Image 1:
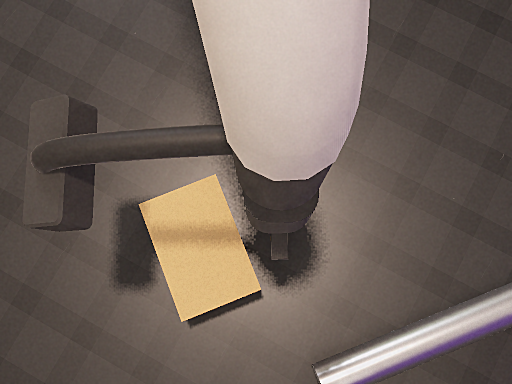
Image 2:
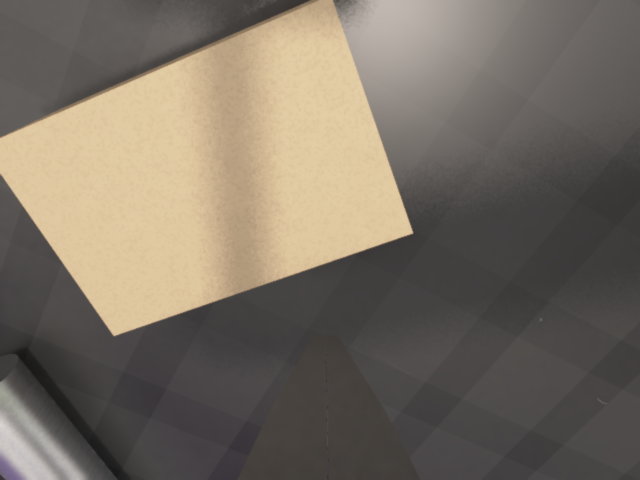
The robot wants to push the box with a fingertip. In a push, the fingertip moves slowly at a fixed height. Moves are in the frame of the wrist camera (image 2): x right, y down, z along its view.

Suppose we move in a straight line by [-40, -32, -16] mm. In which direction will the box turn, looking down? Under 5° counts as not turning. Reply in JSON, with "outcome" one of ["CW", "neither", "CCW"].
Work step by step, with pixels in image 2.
The push goes from [325, 351] to [188, 254].
In image 2, it goes mostly left.
The center of mass is at [220, 164]. Projected to the push's height, it's at [210, 183].
The push's line passes below the center of mass.
Pushing left, below the center of mass, turns it clockwise.
Answer: {"outcome": "CW"}

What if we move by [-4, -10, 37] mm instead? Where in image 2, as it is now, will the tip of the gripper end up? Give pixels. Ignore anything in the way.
[314, 304]

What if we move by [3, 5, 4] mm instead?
[334, 362]

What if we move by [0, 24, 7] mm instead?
[325, 418]
